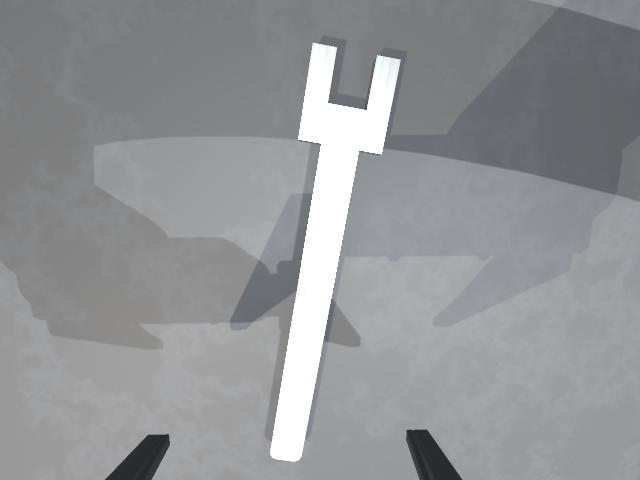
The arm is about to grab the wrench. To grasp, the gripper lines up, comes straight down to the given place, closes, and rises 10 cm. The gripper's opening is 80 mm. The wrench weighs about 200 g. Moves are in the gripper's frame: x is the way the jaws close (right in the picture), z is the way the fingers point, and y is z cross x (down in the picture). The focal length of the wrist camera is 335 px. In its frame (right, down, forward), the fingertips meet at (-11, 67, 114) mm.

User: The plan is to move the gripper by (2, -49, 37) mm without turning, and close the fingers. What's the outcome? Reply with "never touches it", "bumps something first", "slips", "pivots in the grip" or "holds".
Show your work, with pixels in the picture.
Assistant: Open fingertips: (201, 268) and (393, 265)
Their height above the table: 5 mm
Way in: clear.
The fingers overlap it by 3 mm from their tips.
Width at the pads: 15 mm
Once gripped, the pads press on it about 10° from head-on.
Weight: about 200 g
Center of mass: (319, 259), 3 mm horizontally from the middle of where it's gripped
The pads can hold that.
Answer: holds

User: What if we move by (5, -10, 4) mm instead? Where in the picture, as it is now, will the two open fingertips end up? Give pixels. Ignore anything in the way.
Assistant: (185, 404) and (418, 399)
